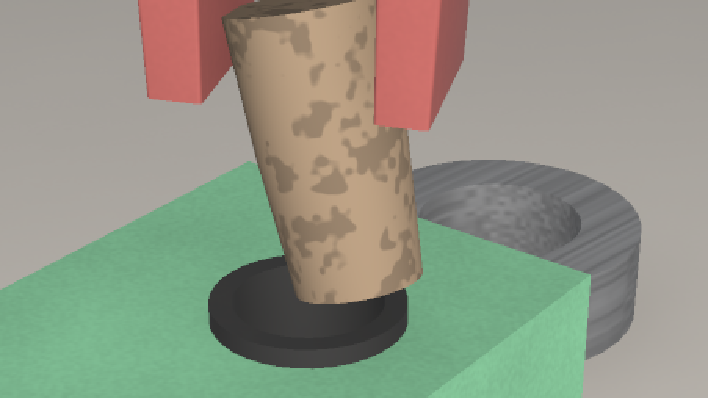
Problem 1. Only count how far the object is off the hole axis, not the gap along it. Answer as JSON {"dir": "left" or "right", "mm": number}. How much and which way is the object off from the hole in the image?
{"dir": "right", "mm": 6}
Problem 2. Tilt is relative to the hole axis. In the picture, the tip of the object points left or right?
right
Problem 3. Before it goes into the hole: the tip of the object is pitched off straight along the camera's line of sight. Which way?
Toward the lens
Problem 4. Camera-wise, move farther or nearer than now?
Farther
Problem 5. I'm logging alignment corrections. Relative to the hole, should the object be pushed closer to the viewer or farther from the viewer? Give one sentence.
It should be pushed farther from the viewer.
